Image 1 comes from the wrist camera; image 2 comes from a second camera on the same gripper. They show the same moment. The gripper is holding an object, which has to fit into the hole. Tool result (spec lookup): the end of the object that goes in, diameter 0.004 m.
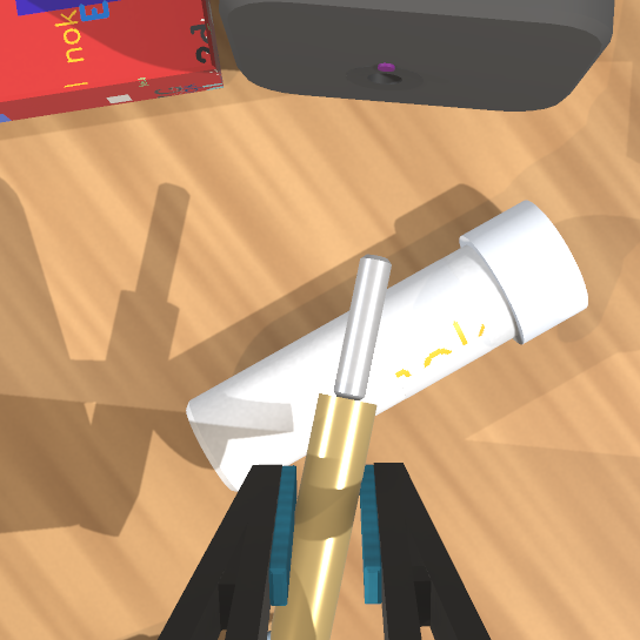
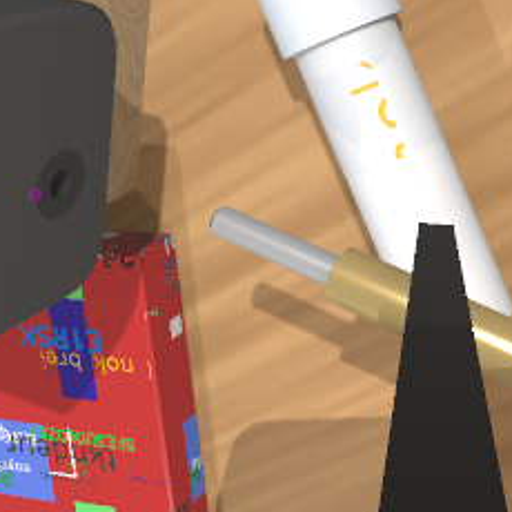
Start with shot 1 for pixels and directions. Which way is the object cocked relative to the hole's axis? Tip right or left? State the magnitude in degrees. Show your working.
Tip at (376, 257)
30 mm back along its center line: (328, 494)
If it were straight, that would be at (358, 498)
The difference has a component of 30.0 px left
At about 8.14 px/mm, that's 30.0 / 8.14 = 3.7 mm
Its back end leans asin(3.7 / 30) = 7° that way, so its tip points right
=> 7 deg right

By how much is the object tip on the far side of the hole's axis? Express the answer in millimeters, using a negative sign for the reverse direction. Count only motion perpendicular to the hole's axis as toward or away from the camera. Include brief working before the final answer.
Shot 1: tip at (376, 257), hole at (384, 78)
Shot 2: tip at (215, 218), hole at (60, 184)
Let g be the gap along the axis, d the offset away from shot 1's camera, and s the offset to the right in shot 1
s ≈ 0.7 mm
In shot 1 it looks 21.6 mm out along the axis: 0.96 g + 0.29 d = 21.6
In shot 2 it looks -1.7 mm across the axis (down is positive): -0.47 d - 0.88 s = -1.7
Solving: g = 21.8 mm, d = 2.3 mm
=> 2.3
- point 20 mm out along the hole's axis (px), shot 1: (372, 239)
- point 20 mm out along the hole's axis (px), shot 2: (192, 225)
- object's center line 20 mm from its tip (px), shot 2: (353, 280)
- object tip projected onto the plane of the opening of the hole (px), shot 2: (72, 174)
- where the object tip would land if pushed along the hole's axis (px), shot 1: (390, 84)
